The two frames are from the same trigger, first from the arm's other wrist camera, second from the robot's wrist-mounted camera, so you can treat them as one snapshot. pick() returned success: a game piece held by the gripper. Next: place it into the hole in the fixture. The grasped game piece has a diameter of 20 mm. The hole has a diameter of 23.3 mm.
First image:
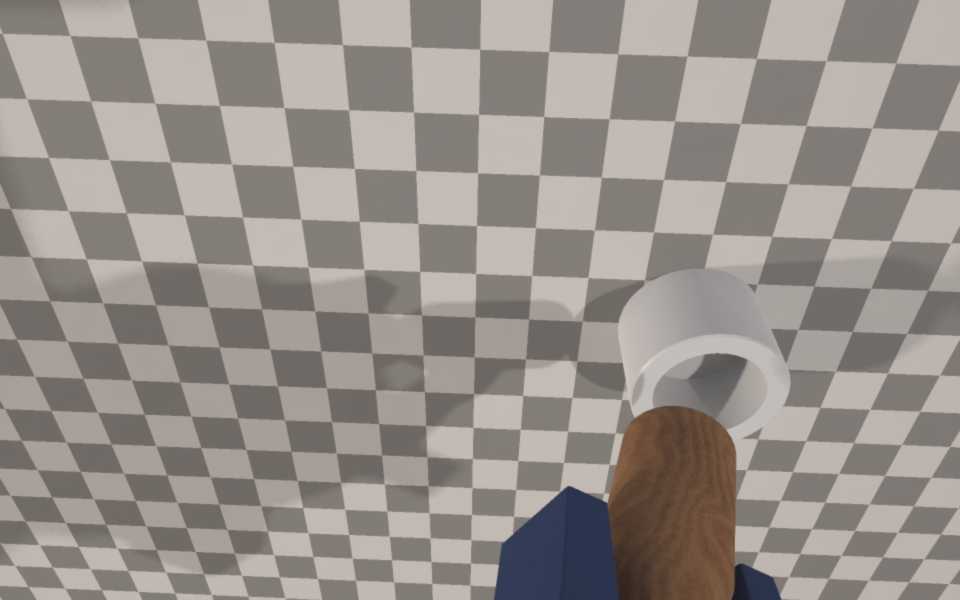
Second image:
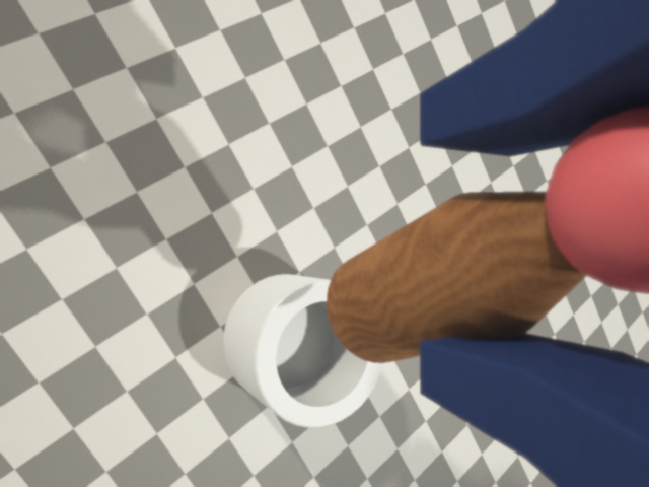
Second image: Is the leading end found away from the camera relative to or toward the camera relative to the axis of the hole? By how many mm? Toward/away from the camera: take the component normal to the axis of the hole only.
toward, 4.9 mm
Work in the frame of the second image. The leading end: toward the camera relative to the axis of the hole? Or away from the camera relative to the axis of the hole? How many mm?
toward, 4.9 mm
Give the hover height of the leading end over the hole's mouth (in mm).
20.4 mm
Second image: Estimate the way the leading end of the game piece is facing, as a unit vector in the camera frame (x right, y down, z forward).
[-0.44, 0.32, 0.84]
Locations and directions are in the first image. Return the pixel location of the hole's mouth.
[709, 395]
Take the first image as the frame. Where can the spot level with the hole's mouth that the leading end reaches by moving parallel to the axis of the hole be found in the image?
[660, 372]
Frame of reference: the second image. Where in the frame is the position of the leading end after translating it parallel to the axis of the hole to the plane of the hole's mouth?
[321, 297]
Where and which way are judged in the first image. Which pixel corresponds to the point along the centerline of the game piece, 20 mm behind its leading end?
[668, 528]
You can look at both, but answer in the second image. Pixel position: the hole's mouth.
[324, 353]
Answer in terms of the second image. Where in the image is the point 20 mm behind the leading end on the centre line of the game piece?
[445, 280]
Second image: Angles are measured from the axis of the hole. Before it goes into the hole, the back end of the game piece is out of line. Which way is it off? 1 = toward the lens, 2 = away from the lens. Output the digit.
1
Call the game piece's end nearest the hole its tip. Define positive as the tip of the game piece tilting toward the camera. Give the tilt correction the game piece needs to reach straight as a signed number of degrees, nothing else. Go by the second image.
7
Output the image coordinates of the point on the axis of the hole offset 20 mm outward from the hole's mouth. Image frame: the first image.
[732, 472]
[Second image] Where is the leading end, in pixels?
[373, 307]
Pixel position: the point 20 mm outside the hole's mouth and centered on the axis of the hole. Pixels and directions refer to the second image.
[375, 375]
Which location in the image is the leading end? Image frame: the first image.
[677, 450]
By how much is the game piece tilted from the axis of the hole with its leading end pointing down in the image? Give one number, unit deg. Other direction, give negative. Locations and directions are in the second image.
17
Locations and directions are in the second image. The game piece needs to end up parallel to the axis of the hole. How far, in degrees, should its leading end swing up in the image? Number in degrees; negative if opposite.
17
